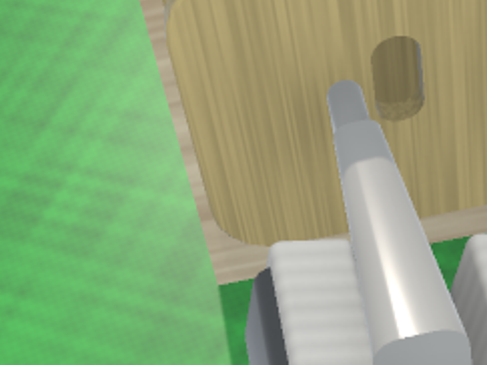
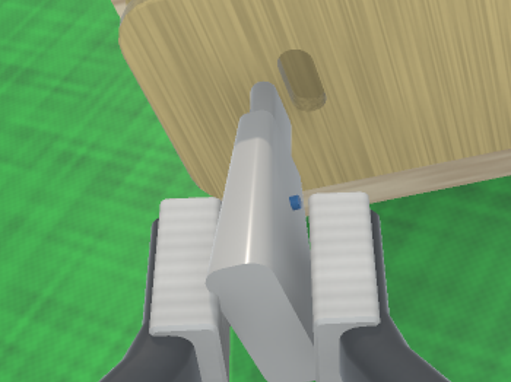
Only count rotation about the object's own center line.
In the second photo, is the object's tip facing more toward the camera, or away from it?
Away
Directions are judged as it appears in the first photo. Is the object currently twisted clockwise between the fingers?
No
